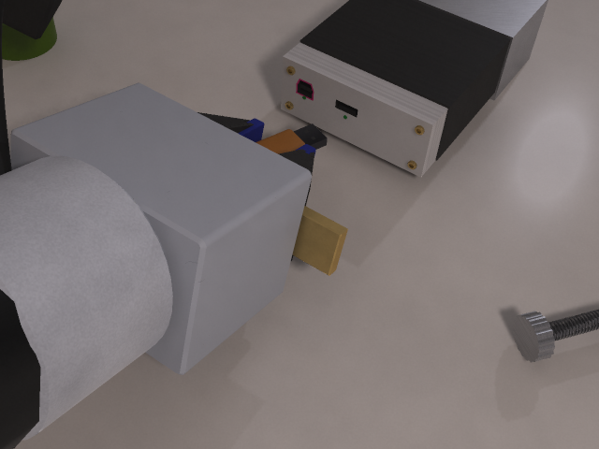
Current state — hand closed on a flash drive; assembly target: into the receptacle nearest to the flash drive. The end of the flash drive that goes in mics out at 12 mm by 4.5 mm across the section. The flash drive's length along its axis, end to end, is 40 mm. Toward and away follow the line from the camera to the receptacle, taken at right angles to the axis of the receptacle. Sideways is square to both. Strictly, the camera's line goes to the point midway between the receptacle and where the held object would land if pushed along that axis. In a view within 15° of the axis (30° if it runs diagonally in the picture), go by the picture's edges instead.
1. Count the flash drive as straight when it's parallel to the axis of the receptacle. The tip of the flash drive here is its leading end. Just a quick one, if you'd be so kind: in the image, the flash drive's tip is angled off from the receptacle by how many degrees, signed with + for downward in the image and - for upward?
+18°
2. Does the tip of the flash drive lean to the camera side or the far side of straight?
It leans to the camera side, by 11°.
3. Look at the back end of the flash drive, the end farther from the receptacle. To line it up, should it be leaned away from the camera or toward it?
Toward it
